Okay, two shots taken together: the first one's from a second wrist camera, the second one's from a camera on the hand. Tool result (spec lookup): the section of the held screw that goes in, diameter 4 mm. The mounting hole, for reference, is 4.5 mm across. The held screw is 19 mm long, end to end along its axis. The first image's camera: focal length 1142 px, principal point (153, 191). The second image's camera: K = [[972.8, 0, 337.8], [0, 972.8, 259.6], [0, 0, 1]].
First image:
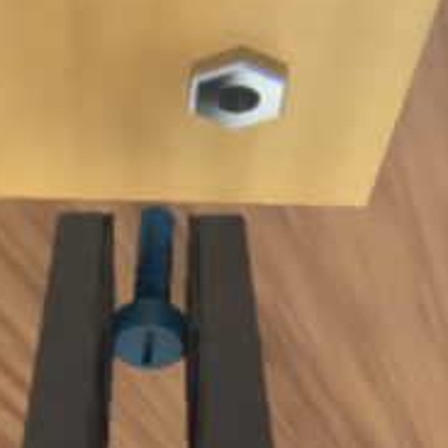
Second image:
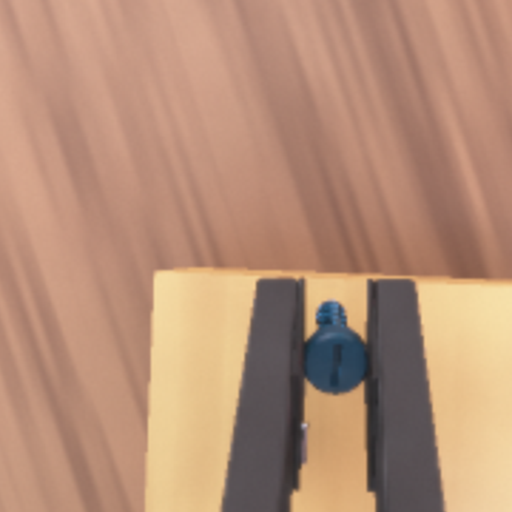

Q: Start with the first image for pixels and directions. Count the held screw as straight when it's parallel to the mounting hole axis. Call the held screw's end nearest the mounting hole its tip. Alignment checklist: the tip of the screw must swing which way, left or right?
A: left

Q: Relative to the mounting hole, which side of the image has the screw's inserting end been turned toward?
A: Right
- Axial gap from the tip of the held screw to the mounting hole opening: 3 mm
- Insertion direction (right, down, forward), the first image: [0.01, -0.84, 0.54]
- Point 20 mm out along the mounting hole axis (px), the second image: (259, 478)
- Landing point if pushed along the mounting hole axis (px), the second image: (331, 312)
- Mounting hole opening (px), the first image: (238, 99)

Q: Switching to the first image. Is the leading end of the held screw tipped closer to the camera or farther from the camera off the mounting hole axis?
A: Farther
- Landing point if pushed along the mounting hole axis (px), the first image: (157, 197)

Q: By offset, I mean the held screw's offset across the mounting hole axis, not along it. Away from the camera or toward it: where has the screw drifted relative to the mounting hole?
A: Away from it

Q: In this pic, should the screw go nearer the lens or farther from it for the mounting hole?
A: Nearer
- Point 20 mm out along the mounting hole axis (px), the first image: (245, 279)
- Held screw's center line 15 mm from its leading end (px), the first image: (150, 320)
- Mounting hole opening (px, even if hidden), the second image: (271, 444)
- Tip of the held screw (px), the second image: (330, 313)
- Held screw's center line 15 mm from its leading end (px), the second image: (334, 354)
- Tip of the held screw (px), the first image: (157, 218)

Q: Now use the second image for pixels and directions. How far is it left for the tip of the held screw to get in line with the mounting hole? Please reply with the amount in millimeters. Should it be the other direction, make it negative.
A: 8

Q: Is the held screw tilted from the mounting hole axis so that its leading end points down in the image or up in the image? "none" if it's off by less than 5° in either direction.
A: Up

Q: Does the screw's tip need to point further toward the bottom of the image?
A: Yes
